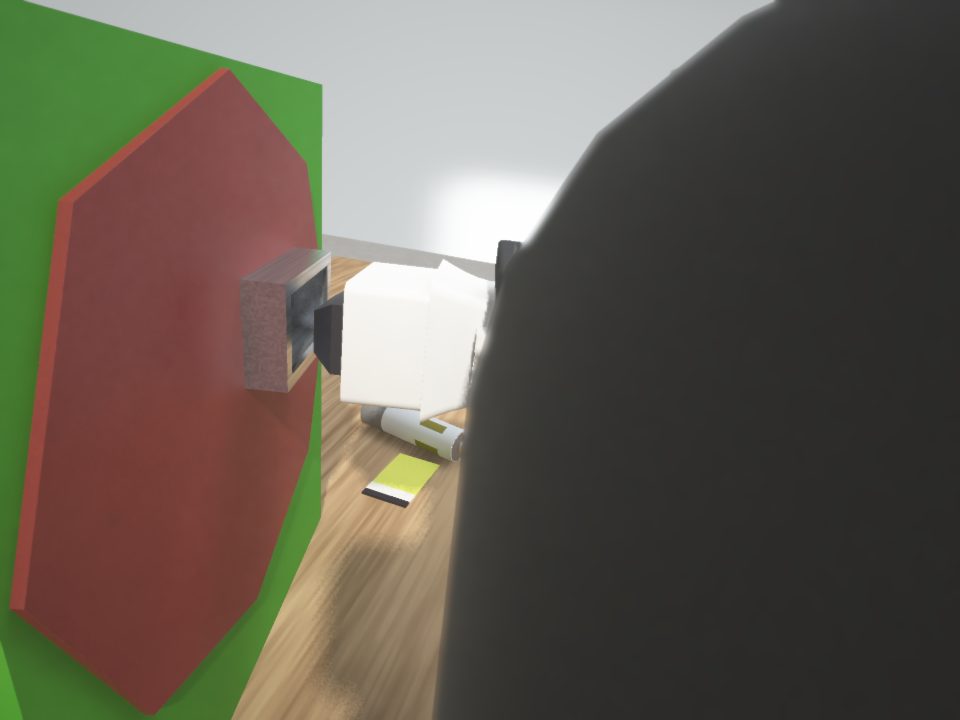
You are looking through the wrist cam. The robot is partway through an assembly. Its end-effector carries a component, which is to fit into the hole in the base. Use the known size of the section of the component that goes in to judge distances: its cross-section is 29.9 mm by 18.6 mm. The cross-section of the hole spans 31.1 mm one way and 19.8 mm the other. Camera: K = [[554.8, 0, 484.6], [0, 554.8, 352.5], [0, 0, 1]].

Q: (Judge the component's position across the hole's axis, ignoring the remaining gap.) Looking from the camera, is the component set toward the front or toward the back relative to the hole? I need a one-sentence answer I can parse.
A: It is set toward the front.
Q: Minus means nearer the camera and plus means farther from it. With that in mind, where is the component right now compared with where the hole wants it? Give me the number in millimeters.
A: -2.1 mm
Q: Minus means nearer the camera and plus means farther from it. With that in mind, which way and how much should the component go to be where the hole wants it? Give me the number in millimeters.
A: +2.1 mm
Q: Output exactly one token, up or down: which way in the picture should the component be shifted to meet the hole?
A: up
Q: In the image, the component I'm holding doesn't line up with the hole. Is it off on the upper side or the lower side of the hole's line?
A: lower
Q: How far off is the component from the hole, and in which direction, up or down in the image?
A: 1.6 mm down
